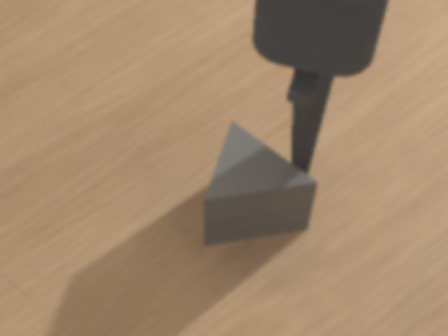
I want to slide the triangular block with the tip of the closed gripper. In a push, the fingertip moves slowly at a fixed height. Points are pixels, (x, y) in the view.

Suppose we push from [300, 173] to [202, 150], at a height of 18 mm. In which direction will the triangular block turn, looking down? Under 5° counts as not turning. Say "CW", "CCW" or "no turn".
CCW
